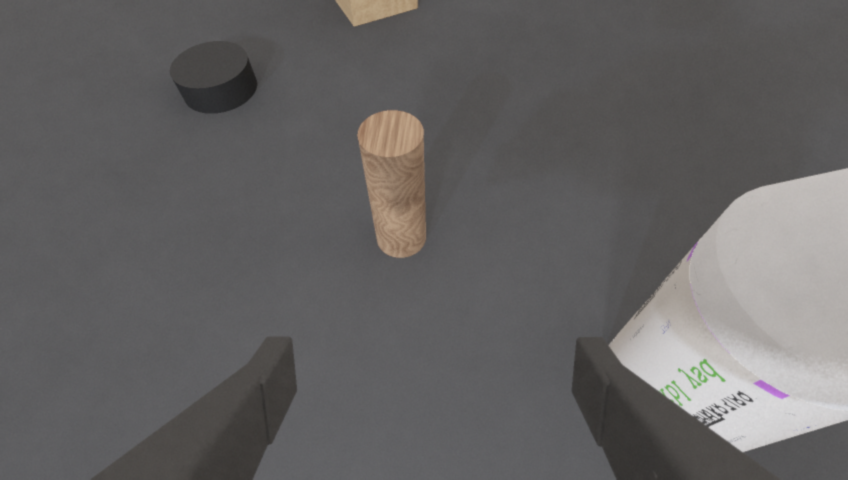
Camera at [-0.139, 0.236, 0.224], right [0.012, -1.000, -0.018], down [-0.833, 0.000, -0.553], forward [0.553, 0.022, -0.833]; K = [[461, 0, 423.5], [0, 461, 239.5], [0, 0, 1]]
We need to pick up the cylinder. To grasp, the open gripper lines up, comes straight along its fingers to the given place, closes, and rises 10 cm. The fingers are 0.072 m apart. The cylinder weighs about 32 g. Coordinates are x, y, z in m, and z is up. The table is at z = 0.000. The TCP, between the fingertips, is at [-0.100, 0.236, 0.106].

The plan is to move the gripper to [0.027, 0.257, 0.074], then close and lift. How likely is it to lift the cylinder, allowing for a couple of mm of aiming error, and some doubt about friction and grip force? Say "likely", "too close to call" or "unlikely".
likely
